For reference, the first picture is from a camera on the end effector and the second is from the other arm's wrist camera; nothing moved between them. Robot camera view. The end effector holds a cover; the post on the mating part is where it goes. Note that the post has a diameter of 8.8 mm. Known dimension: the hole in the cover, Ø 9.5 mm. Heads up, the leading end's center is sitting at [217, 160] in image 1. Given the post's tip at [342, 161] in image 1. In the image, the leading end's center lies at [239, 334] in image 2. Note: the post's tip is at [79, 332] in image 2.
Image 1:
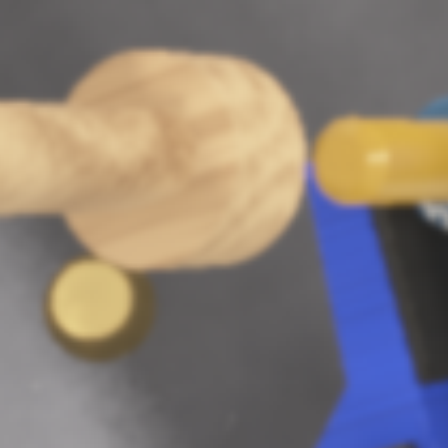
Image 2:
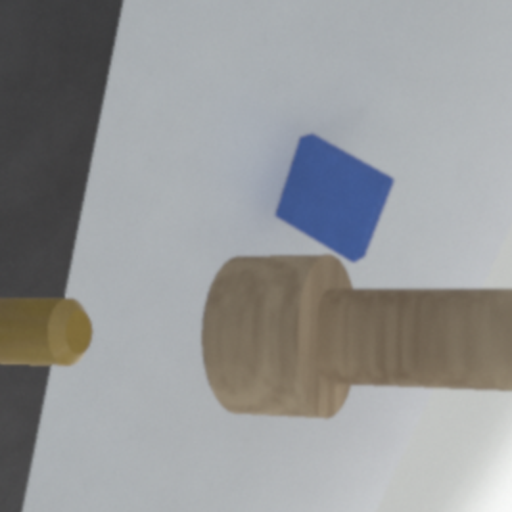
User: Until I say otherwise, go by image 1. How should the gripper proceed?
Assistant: It's lined up and straight, so slide it straight on.
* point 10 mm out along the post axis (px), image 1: [291, 161]
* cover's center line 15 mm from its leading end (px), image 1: [120, 160]
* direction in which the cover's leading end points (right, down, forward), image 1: [0.39, 0.02, 0.92]
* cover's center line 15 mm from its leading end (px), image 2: [357, 337]
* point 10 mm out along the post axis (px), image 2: [145, 333]
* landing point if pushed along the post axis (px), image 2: [79, 332]
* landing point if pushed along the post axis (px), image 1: [342, 161]
